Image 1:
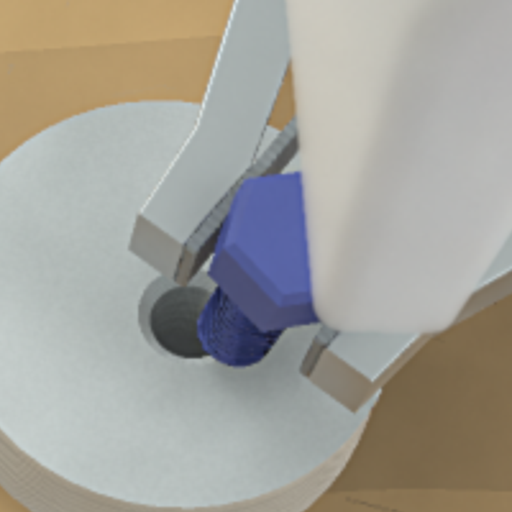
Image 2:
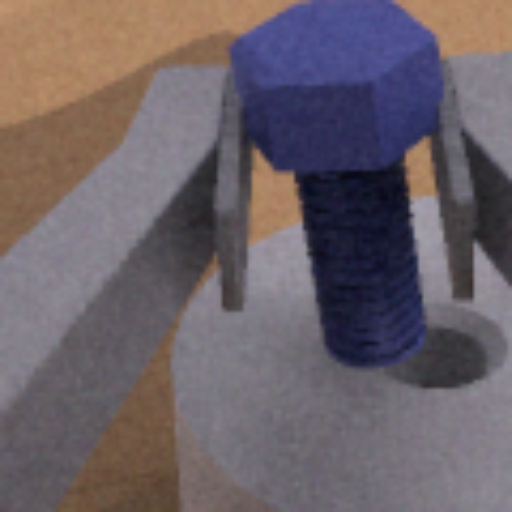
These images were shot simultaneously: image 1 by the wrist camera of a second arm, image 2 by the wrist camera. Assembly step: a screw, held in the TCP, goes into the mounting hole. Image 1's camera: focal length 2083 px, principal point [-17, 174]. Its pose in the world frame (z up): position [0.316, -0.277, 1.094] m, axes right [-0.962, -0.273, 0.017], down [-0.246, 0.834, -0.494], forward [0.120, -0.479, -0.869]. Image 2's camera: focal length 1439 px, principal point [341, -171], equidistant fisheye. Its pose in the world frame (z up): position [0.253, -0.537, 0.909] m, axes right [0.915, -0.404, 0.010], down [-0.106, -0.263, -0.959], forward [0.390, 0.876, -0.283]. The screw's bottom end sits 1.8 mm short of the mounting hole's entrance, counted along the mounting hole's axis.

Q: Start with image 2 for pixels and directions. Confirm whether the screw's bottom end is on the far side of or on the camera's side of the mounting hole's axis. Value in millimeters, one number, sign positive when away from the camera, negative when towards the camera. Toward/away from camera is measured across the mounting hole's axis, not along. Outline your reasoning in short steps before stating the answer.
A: Image 2: bottom at [375, 339], mounting hole at [436, 344]
Image 1: bottom at [235, 331], mounting hole at [191, 316]
Let g be the gap along the axis, d the offset away from image 2's camera, and s the offset to the right in image 2
s ≈ -6.8 mm
In image 2 it looks 0.2 mm out along the axis: 0.8 g + 0.6 d + 0.02 s = 0.2
In image 1 it looks -0.7 mm out along the axis: 0.45 g - 0.79 d + 0.43 s = -0.7
Solving: g = 1.8 mm, d = -1.8 mm
So: -1.8
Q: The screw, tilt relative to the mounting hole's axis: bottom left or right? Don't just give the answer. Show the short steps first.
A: Bottom at [375, 339]
30 mm back along its center line: [341, 107]
If it were straight, that would be at [381, 106]
The difference has a component of 40.6 px left
At about 9.71 px/mm, that's 40.6 / 9.71 = 4.2 mm
Its tail end leans asin(4.2 / 30) = 8° that way, so its bottom points right
So: Right
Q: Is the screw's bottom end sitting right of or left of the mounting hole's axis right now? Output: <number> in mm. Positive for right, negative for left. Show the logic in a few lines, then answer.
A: Bottom at [375, 339], mounting hole at [436, 344]
Gap along the axis ≈ 1.8 mm
Pushed straight in, it lands at [375, 351]
Its miss has a component of 60.4 px left
Scale that way ≈ 8.82 px/mm
Offset = 60.4 / 8.82 = 6.8 mm
So: -6.8
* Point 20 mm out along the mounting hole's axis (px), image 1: [206, 255]
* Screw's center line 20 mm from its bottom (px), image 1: [267, 283]
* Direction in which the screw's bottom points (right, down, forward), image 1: [-0.12, 0.41, 0.90]
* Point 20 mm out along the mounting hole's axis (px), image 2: [443, 196]
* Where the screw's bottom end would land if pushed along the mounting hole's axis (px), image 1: [233, 336]
